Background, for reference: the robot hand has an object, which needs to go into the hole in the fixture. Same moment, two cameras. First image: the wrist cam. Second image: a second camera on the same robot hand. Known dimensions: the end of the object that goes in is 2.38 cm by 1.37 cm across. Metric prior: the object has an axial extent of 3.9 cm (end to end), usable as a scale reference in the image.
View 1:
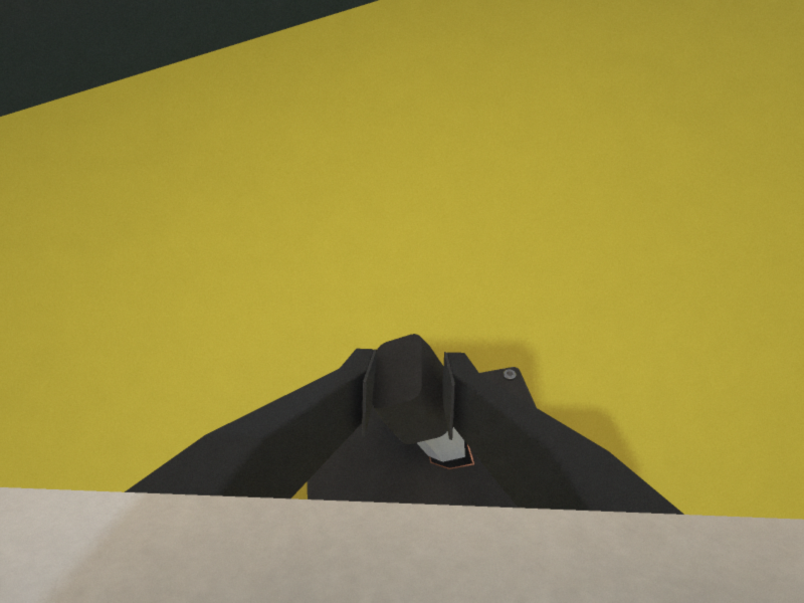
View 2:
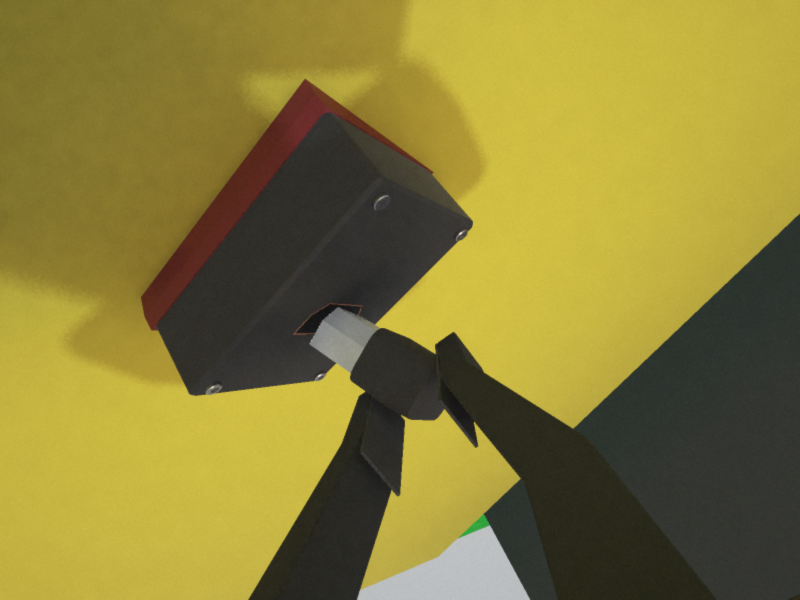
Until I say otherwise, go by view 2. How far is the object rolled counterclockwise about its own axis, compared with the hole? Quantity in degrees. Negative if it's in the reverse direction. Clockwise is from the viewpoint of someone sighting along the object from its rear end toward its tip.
-11
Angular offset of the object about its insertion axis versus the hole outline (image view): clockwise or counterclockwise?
clockwise
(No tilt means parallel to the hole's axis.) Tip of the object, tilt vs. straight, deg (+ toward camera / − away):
-11°
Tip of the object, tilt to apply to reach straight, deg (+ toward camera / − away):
11°
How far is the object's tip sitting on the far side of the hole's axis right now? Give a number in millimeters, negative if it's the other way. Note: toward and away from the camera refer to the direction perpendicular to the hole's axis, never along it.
0
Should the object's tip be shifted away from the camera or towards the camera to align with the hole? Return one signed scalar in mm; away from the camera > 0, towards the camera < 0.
0
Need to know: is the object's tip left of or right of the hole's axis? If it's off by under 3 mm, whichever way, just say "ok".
ok
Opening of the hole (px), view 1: (445, 438)
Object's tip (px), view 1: (445, 430)
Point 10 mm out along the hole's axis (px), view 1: (445, 422)
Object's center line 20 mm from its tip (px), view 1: (422, 401)
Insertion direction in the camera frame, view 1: [0.06, 0.76, 0.64]
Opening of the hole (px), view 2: (332, 319)
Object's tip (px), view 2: (340, 330)
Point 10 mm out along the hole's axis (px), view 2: (348, 343)
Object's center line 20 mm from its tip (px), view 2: (386, 361)
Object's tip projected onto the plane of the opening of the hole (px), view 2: (332, 319)
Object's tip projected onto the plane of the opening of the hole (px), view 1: (445, 438)
